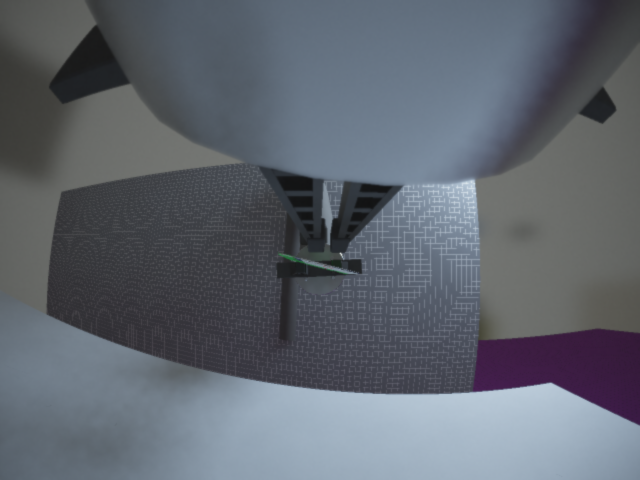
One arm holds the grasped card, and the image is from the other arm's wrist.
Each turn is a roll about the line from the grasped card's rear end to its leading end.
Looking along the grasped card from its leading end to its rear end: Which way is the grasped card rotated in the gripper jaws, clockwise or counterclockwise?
Clockwise
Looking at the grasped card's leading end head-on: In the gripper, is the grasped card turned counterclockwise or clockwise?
Clockwise
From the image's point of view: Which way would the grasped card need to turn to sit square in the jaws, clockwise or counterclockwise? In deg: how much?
Counterclockwise, 17°
